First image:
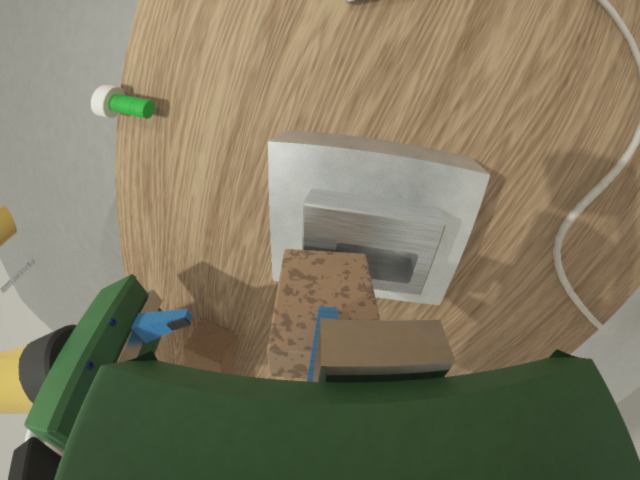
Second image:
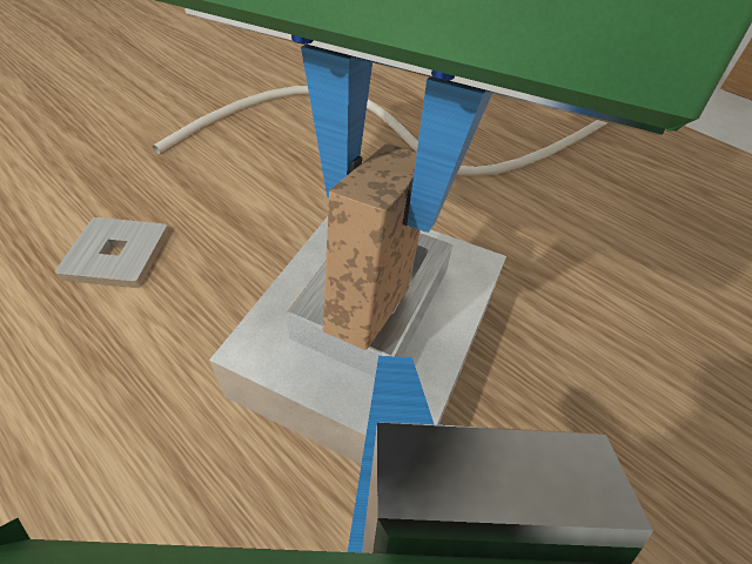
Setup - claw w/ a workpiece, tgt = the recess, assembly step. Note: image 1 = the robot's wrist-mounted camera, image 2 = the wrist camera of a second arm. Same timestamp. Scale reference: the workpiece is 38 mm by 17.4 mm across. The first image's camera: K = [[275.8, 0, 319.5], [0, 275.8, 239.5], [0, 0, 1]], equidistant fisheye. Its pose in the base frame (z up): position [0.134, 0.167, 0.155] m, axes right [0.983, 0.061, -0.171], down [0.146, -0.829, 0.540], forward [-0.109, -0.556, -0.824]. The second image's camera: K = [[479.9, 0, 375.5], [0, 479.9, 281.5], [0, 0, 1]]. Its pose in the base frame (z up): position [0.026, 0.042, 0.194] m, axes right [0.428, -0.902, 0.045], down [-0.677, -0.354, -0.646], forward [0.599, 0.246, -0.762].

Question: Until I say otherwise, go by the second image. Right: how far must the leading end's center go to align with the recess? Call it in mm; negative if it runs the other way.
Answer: 7.4
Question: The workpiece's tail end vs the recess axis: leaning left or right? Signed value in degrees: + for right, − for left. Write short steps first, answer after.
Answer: Leading end at [368, 308]
50 mm back along its center line: [383, 187]
If it were straight, that would be at [374, 203]
The difference has a component of 8.2 px right
At about 3.41 px/mm, that's 8.2 / 3.41 = 2.4 mm
Its tail end leans asin(2.4 / 50) = 3° that way, so its leading end points left
Answer: 3
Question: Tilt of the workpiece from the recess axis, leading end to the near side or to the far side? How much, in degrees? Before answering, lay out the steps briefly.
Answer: Leading end at [368, 308]
50 mm back along its center line: [383, 187]
If it were straight, that would be at [374, 203]
The difference has a component of 18.1 px to the far side
At about 2.2 px/mm, that's 18.1 / 2.2 = 8.2 mm
Its tail end leans asin(8.2 / 50) = 9° that way, so its leading end points to the near side
Answer: Near side, 9°
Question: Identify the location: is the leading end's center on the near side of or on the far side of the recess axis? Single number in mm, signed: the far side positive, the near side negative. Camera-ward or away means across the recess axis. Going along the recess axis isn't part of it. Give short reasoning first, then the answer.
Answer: The second image: leading end at [368, 308], recess at [390, 272]
The first image: leading end at [324, 265], recess at [375, 264]
Let g be the gap along the axis, d the offset away from the second image's camera, and s the offset to the right in the second image
s ≈ -7.4 mm
In the second image it looks -13.9 mm out along the axis: 0.66 g + 0.75 d + 0.02 s = -13.9
In the first image it looks -24.1 mm across the axis (right is positive): 0.98 d + 0.21 s = -24.1
Solving: g = 5.3 mm, d = -23.0 mm
Answer: -23.0
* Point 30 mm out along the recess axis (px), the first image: [373, 309]
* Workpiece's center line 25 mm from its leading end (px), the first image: [324, 304]
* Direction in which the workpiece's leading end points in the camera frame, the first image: [0.00, -0.54, 0.84]
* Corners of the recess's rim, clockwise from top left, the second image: [389, 234], [429, 249], [391, 316], [347, 298]
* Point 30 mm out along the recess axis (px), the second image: [396, 217]
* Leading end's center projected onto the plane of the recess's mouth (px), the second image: [367, 316]
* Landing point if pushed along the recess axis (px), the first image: [325, 259]
